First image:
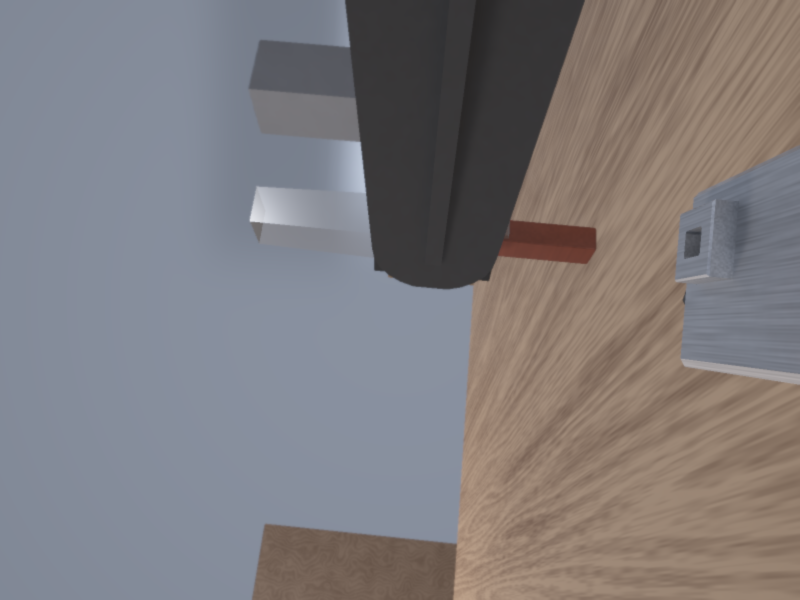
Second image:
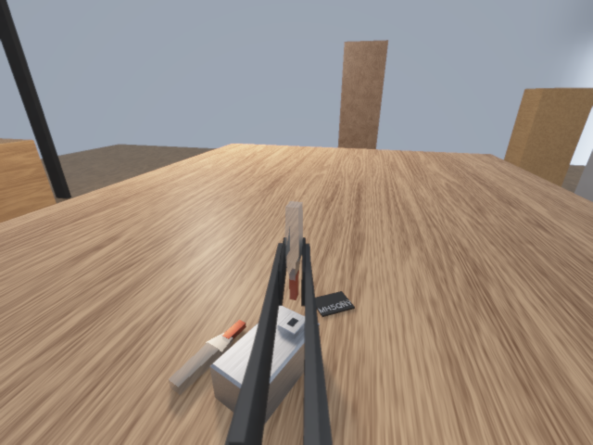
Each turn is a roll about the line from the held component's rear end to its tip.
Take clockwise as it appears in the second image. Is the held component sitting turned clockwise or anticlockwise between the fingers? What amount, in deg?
Clockwise, 13°

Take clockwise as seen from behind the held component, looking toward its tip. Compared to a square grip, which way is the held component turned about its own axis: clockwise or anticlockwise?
Clockwise

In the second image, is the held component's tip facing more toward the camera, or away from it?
Away
